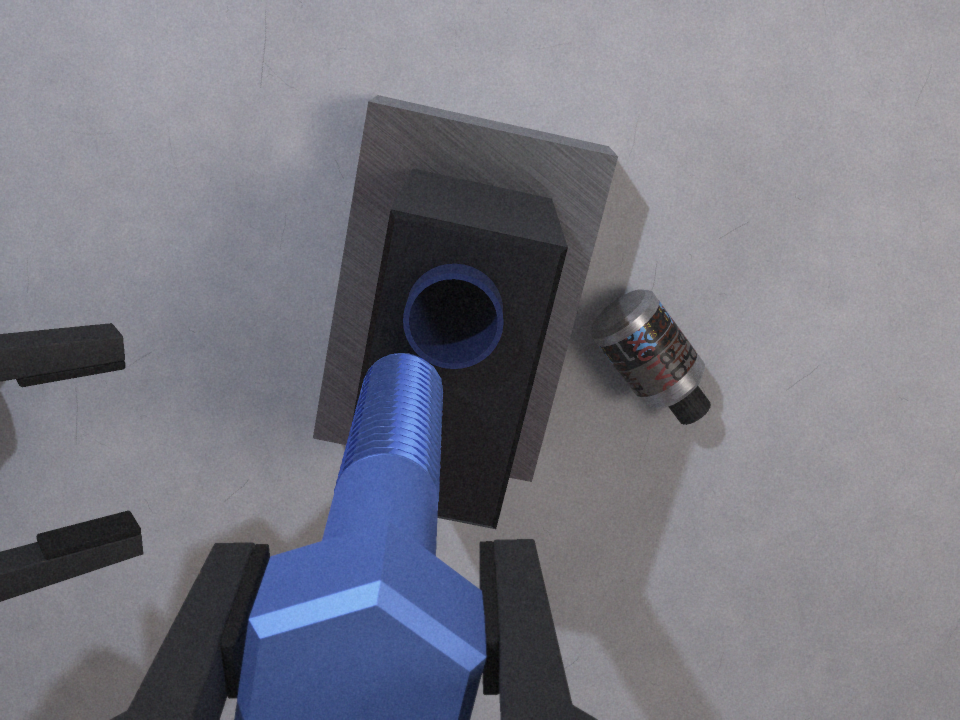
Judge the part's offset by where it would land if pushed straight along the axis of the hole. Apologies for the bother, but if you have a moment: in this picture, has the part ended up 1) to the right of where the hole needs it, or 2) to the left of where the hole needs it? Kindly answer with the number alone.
2
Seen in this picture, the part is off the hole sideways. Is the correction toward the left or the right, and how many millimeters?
Toward the right, 9 mm
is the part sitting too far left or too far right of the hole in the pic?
too far left
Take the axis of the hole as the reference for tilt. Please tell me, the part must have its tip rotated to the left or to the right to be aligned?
To the right.
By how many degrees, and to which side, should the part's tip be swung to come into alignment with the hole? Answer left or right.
2 degrees, right
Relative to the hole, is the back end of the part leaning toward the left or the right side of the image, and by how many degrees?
Toward the right side, 2 degrees
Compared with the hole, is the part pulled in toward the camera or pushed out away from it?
Pushed out
